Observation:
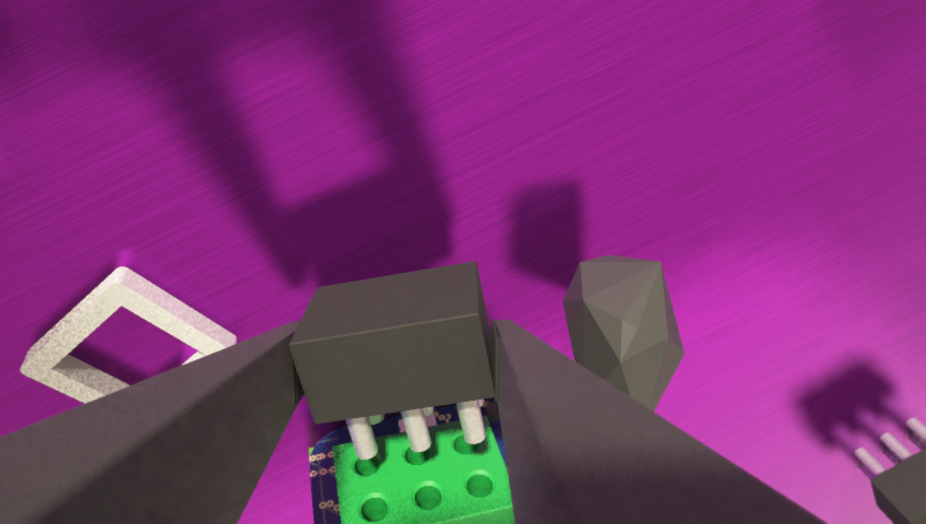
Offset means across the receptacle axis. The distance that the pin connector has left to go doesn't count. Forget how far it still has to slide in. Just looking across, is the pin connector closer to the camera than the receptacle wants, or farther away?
farther away
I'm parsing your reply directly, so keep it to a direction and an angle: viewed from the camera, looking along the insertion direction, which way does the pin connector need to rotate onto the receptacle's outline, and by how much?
counterclockwise 14°
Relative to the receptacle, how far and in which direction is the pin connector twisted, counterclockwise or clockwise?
It's twisted 14° clockwise.
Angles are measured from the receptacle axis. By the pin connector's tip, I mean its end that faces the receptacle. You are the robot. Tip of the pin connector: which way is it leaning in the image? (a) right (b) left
a
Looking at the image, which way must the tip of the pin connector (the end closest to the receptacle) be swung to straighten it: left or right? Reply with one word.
left
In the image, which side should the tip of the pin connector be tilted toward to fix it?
Left
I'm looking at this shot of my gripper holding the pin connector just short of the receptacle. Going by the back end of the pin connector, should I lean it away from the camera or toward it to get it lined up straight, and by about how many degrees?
Toward the camera, 12°
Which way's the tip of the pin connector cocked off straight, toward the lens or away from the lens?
Toward
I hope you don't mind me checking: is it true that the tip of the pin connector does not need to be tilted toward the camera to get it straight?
Yes
